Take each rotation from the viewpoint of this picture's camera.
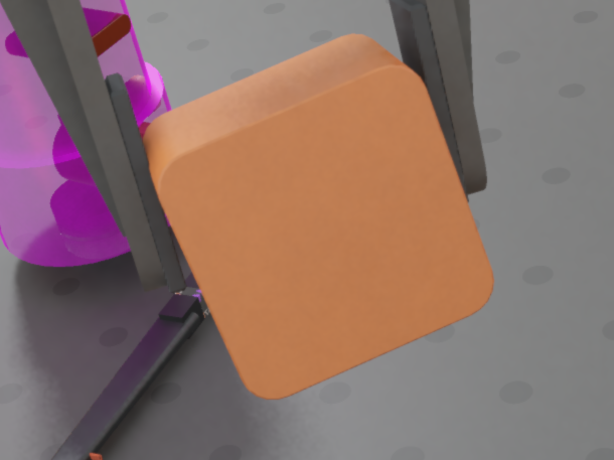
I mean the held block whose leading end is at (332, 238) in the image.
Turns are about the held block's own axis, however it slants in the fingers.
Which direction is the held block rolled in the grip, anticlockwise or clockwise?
Anticlockwise
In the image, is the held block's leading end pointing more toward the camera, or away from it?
Toward
